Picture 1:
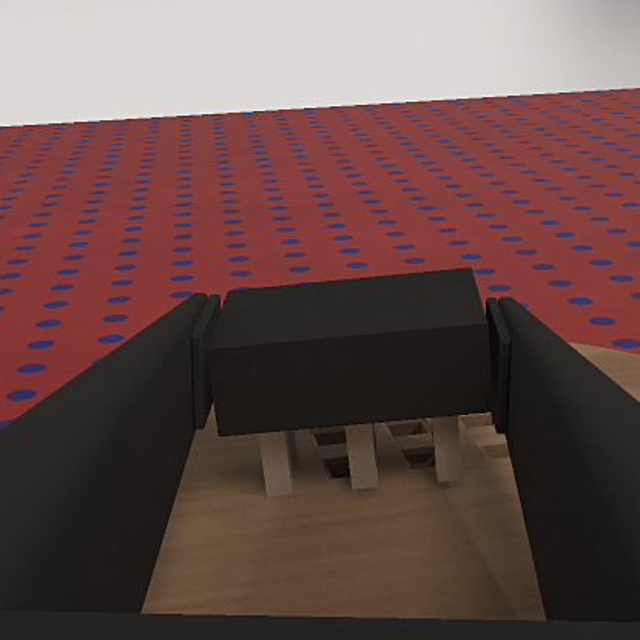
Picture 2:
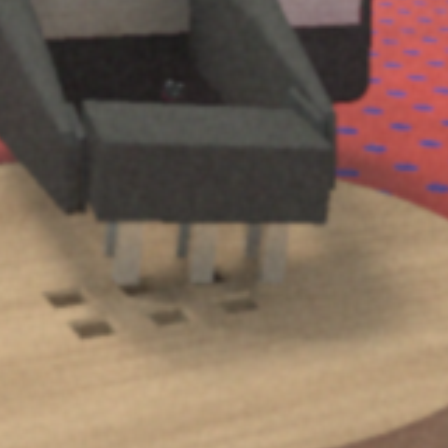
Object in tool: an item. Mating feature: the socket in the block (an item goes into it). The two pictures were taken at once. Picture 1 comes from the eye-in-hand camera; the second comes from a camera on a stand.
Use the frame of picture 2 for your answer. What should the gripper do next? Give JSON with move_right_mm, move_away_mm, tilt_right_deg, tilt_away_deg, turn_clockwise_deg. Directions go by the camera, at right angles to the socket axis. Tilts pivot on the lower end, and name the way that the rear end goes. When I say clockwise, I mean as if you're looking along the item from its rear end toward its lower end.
{"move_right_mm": -5.7, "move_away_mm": -11.6, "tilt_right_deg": -3, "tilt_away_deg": -2, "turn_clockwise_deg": -12}
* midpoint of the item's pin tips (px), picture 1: (365, 464)
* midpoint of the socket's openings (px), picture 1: (417, 441)
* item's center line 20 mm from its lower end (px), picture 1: (350, 335)
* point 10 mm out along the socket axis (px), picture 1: (415, 380)
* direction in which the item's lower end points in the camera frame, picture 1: [0.11, 0.95, 0.28]
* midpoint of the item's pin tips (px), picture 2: (191, 266)
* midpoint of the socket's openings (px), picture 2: (154, 299)
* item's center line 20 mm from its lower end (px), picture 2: (203, 151)
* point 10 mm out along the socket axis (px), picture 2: (157, 240)
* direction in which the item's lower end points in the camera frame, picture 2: [-0.13, 0.97, 0.18]
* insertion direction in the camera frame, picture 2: [-0.07, 0.97, 0.22]
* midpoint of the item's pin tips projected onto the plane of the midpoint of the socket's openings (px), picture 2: (191, 272)
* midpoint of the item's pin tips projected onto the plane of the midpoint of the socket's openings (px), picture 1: (365, 471)
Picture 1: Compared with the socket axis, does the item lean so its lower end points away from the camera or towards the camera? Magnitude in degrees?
away, 1°
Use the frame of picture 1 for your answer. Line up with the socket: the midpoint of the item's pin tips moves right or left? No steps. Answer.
right
